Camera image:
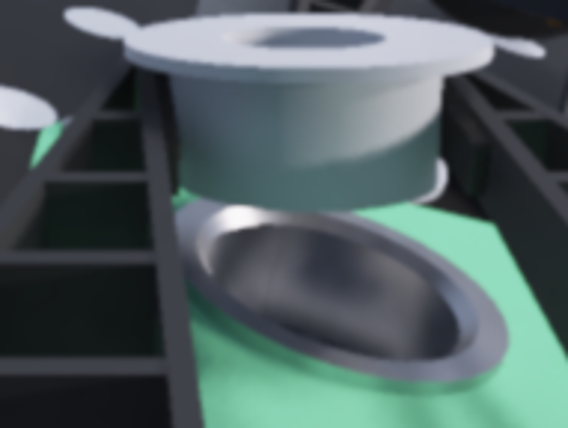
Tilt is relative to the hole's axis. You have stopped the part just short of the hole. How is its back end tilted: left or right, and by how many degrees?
Left, 17°
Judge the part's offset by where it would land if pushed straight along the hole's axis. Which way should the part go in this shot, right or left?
It should go right.
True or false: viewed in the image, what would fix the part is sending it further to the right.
True
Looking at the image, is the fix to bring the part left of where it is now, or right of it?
The fix is to bring it right.
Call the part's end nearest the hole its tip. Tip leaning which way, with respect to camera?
Toward the camera.
